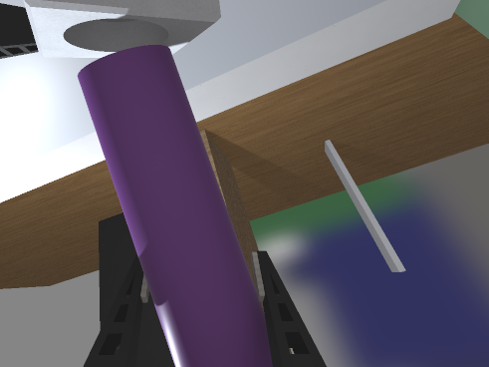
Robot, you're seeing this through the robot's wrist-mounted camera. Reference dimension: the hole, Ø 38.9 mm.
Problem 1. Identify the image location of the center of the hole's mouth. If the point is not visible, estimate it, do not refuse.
[118, 38]

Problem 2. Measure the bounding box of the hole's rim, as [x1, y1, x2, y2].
[63, 18, 168, 51]

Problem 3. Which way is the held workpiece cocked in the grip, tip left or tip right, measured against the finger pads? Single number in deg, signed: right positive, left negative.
-19

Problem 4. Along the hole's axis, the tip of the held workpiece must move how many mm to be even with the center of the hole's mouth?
9.2 mm

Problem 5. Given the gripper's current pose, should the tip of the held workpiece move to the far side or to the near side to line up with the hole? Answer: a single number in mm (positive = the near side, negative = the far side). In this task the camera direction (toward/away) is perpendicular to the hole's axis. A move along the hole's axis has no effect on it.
6.2

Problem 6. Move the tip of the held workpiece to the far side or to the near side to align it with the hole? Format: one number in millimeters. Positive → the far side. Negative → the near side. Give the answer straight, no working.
-6.2

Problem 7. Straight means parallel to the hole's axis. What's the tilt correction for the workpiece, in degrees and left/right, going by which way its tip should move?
14° right

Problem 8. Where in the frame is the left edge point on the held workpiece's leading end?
[78, 78]

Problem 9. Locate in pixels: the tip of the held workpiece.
[126, 64]

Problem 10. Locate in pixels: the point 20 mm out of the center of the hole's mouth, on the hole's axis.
[123, 89]

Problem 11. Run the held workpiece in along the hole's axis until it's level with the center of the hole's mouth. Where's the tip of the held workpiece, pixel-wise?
[124, 42]
